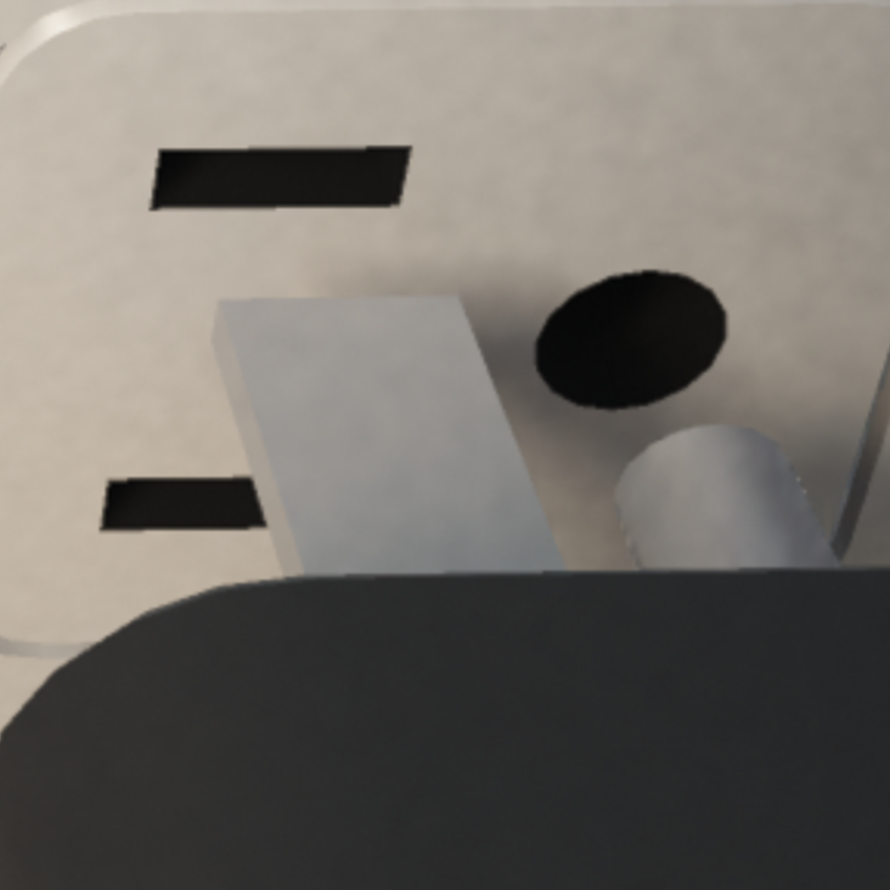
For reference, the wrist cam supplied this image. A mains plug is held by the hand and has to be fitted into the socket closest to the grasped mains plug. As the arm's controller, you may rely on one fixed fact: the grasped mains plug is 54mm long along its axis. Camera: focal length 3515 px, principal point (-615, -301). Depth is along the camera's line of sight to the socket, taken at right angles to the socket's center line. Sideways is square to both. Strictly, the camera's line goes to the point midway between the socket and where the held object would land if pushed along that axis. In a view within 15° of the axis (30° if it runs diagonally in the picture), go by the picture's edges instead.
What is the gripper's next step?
It's lined up and straight, so slide it straight in.
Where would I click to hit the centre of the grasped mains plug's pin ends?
(482, 477)
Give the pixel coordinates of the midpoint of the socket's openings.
(427, 344)
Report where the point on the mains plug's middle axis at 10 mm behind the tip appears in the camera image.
(594, 770)
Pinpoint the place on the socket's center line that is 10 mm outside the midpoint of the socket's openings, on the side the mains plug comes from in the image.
(528, 610)
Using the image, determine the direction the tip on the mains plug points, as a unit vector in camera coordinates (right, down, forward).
[-0.02, -0.55, 0.84]
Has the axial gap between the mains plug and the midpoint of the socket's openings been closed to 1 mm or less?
No
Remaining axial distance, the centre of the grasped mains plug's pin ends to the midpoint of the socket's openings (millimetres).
5.5 mm
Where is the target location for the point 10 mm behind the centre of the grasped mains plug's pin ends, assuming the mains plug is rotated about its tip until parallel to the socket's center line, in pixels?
(594, 771)
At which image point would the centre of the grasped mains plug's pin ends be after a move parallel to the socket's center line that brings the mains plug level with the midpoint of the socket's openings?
(429, 337)
